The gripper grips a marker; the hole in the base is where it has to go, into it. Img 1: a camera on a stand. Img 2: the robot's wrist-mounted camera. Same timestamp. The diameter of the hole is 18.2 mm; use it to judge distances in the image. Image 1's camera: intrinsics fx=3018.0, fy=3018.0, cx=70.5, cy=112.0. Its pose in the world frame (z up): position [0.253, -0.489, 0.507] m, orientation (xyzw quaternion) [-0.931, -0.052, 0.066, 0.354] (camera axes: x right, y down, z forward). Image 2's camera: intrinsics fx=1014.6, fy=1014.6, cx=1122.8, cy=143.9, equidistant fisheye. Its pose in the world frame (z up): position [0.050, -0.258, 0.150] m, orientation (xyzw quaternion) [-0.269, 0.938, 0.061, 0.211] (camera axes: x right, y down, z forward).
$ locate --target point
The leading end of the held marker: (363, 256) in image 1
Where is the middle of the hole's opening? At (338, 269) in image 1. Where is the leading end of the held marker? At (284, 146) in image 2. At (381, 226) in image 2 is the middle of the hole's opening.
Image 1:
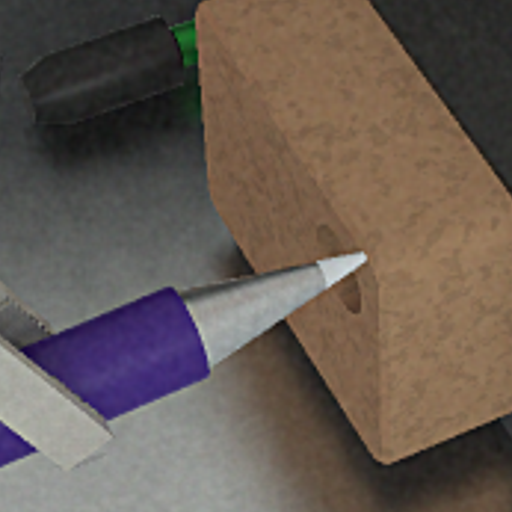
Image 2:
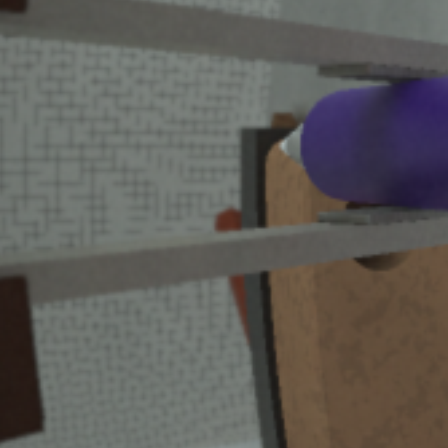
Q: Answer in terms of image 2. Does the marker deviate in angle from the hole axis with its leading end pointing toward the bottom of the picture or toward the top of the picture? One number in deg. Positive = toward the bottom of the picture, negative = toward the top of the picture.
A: 0
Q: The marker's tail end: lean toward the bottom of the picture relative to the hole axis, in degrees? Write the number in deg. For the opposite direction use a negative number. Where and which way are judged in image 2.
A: 0
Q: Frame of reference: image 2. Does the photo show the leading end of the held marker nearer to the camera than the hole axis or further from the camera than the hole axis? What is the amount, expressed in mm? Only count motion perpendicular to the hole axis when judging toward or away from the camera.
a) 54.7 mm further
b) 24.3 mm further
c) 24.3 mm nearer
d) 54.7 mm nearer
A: c
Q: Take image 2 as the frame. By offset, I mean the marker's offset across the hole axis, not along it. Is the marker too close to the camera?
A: Yes.
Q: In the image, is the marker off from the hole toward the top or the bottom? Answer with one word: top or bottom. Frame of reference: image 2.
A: top
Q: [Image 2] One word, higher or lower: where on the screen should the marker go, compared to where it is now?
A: lower
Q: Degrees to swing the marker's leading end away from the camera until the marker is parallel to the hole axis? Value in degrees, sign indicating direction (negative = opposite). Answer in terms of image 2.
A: 1
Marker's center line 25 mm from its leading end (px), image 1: (237, 310)
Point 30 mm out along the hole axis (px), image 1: (193, 327)
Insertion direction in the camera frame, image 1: [0.91, -0.35, 0.21]
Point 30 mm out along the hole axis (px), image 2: (441, 236)
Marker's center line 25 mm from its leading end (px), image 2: (327, 145)
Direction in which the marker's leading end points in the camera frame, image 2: [-0.91, 0.01, 0.41]
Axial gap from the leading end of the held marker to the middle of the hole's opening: 2.7 mm
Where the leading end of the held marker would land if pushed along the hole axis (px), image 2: (280, 146)
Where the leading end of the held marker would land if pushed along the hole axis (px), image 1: (377, 251)
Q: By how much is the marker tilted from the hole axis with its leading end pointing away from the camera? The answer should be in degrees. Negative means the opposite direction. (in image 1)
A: -1
